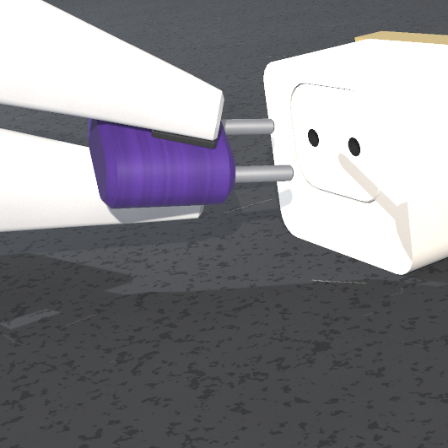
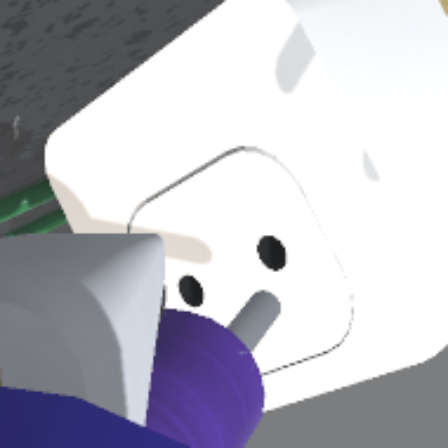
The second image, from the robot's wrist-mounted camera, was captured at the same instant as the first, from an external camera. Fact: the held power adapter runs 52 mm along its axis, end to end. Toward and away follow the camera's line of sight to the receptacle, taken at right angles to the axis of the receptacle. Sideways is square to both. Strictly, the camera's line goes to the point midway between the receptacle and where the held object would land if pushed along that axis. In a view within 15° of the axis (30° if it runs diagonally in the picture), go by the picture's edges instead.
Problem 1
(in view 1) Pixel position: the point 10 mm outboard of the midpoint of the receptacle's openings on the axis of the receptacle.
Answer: (304, 150)
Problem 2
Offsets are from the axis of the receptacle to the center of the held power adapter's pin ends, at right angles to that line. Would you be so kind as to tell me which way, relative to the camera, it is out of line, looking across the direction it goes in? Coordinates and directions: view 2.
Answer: Toward the camera
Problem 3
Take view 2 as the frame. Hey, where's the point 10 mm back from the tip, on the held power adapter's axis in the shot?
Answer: (168, 329)
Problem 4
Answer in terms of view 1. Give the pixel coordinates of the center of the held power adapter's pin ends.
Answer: (281, 149)
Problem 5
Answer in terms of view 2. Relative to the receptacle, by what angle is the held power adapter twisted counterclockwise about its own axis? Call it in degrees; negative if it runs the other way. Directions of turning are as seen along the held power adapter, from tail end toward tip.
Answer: -33.1
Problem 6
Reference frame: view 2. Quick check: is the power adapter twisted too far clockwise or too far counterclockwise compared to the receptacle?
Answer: clockwise
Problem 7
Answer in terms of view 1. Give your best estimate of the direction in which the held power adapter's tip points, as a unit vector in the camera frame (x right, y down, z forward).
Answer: [0.94, -0.03, 0.33]
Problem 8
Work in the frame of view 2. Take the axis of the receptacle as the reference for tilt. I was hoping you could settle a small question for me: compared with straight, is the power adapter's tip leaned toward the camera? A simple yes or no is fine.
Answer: No
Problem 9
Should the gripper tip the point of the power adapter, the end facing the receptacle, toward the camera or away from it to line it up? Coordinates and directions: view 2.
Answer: Toward the camera
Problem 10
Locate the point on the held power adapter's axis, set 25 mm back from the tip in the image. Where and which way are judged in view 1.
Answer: (195, 151)
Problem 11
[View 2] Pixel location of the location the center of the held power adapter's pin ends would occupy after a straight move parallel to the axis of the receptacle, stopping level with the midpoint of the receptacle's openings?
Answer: (259, 261)
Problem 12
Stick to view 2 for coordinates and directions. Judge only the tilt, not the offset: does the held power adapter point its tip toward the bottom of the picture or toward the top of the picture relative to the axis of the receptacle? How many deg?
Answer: 11.1° up
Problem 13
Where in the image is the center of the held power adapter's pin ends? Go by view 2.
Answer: (200, 293)
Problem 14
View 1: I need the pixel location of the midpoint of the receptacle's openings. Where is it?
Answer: (333, 142)
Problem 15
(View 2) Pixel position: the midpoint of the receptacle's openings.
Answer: (229, 272)
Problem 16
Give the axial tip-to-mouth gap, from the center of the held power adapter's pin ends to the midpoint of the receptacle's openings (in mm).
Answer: 13.0
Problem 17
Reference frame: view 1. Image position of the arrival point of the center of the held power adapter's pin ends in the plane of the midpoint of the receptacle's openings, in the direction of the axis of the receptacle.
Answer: (319, 138)
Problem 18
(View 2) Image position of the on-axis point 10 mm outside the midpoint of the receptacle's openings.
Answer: (185, 297)
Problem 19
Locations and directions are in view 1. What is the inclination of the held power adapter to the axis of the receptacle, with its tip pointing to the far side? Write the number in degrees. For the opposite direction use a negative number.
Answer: -9.5
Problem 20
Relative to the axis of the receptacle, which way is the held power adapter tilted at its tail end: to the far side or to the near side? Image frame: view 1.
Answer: far side
